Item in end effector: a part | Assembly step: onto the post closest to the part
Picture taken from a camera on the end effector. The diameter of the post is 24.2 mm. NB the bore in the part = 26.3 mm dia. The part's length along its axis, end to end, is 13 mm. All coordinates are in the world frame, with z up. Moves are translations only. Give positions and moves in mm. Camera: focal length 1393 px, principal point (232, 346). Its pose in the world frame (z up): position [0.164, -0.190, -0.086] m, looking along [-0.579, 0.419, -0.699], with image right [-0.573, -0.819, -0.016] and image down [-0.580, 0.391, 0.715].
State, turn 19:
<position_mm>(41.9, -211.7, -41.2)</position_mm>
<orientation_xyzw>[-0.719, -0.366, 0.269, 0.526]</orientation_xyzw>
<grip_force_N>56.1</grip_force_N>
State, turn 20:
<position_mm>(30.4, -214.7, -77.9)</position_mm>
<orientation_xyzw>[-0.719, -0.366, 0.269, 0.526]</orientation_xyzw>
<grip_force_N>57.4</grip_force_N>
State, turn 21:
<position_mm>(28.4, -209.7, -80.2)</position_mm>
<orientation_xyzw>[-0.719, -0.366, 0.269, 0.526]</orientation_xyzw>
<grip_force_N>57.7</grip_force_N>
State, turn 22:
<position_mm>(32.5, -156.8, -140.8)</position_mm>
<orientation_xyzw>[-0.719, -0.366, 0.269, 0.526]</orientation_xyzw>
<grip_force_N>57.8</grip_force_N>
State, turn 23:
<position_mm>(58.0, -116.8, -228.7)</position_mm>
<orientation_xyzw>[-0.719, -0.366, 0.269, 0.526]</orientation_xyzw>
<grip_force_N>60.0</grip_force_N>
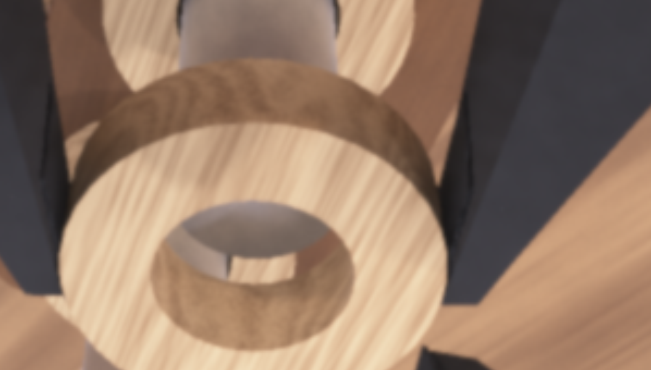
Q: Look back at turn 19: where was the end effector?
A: (41.9, -211.7, -41.2)

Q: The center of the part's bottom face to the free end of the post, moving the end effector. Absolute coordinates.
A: (57.4, -117.0, -233.1)
